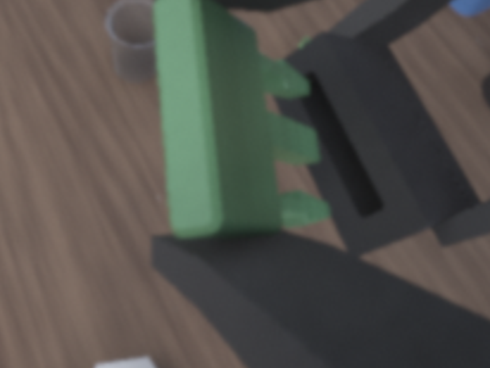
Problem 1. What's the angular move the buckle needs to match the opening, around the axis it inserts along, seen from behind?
16.1 degrees counterclockwise
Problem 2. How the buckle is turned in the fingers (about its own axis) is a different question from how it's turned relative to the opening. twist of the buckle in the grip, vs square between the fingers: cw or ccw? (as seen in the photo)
ccw
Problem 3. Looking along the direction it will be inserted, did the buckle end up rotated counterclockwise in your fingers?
Yes
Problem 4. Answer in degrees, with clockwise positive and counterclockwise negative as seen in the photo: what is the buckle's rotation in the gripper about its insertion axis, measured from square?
-12.1°
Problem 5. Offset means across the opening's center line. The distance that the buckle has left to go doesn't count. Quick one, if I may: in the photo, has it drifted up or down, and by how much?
Down, 1 mm
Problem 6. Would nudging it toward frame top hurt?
No
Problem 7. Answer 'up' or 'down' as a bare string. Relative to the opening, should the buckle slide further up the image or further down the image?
up
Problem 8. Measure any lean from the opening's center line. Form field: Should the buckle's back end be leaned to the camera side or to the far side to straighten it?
The back end should be leaned 9.1° to the far side.
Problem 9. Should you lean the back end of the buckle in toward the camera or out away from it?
away
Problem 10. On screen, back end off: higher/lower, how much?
Higher, 8.8°
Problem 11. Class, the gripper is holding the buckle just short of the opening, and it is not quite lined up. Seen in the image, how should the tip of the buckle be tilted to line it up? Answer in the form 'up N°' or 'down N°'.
up 8.8°
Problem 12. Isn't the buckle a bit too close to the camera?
No
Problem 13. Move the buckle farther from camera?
No
